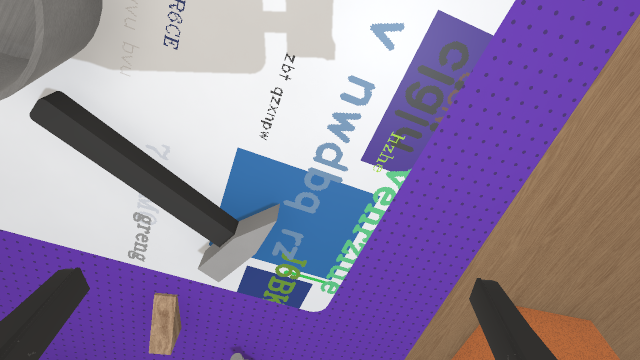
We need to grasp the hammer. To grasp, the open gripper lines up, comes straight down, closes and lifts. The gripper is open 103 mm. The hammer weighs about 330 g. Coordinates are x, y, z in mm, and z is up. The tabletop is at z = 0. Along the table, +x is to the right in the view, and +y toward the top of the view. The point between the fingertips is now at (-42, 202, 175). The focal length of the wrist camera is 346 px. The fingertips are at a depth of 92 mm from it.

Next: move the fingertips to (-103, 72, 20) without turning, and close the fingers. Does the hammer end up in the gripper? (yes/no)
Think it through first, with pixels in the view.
Open fingertips: (176, 244) and (298, 247)
Their height above the table: 20 mm
Way in: clear.
The fingers overlap it by 3 mm from their tips.
Width at the pads: 35 mm
Once gripped, the pads press on it about 10° from head-on.
Weight: about 330 g
Center of mass: (228, 239), 14 mm horizontally from the middle of where it's gripped
The pads can hold that.
Answer: yes

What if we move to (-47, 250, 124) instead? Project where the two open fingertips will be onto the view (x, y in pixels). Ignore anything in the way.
(111, 49) and (433, 58)

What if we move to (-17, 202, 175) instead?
(180, 278) and (568, 289)

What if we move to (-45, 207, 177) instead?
(62, 269) and (470, 279)
